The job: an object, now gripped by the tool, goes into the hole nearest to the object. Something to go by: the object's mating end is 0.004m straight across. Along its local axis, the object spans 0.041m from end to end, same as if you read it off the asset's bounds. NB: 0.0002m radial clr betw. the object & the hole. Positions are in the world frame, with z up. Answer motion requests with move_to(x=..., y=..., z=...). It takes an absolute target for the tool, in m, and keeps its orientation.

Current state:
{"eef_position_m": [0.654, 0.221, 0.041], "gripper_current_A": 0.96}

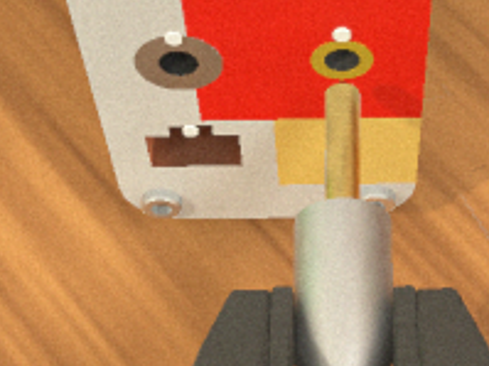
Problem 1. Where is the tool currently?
[0.654, 0.221, 0.041]
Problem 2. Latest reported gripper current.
0.96 A
